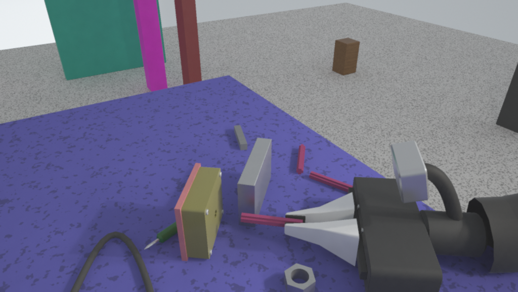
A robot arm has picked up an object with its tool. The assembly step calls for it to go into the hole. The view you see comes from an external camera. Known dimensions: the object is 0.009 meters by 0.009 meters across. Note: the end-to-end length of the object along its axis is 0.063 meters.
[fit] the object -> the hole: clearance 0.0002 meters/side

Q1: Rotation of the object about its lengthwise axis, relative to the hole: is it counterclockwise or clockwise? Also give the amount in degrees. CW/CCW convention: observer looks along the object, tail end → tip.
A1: Hard to tell from this view: somewhere between 20° clockwise and 32° counterclockwise. I'd look again from closer, or from another side.

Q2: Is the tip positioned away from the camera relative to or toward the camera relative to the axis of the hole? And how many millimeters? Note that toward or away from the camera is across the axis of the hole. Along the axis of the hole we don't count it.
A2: Unclear from this view: somewhere between 5.0 mm toward and 17.0 mm away. A closer look or another angle would help.

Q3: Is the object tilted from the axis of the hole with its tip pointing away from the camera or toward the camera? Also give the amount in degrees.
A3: Can't tell exactly from this view: somewhere between 21° toward and 7° away. I'd look again from closer, or from another side.

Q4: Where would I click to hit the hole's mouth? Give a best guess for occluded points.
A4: (215, 214)

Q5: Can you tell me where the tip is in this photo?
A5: (241, 217)

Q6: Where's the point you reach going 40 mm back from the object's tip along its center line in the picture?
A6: (280, 221)

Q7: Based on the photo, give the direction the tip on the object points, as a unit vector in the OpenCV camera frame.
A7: [-0.99, -0.10, 0.08]

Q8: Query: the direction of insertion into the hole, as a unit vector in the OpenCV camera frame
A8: [-0.99, -0.06, 0.10]

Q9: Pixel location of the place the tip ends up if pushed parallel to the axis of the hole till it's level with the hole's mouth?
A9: (215, 215)
